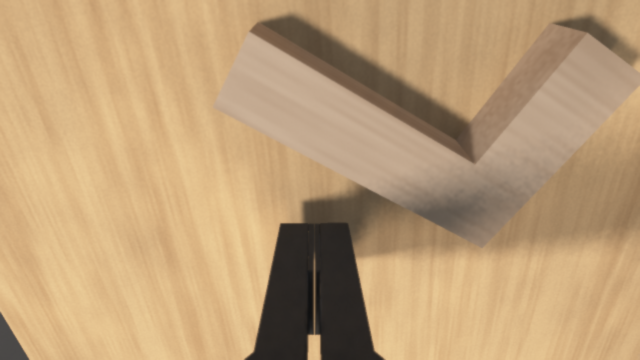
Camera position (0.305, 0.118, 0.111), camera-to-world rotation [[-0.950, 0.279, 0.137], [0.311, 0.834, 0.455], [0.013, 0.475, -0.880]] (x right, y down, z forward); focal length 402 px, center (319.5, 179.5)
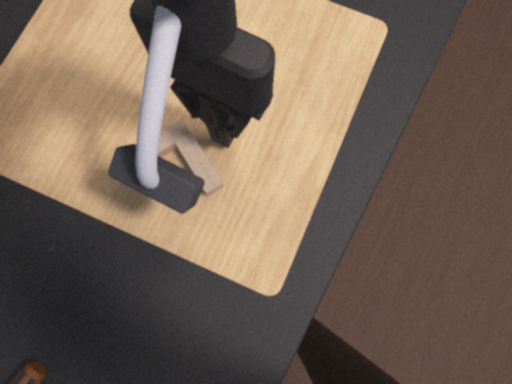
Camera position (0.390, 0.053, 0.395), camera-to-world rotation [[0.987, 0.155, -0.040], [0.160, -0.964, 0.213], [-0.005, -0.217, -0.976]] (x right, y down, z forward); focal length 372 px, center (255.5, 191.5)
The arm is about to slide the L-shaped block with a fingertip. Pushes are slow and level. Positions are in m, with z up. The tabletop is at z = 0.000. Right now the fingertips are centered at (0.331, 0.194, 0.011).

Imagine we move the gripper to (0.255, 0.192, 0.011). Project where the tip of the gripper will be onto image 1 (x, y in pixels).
(564, 180)

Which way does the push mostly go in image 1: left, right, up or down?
right

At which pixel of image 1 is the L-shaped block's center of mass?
(426, 133)

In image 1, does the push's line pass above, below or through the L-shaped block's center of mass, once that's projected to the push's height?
Below it

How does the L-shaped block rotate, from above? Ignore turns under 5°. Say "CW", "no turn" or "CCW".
CCW
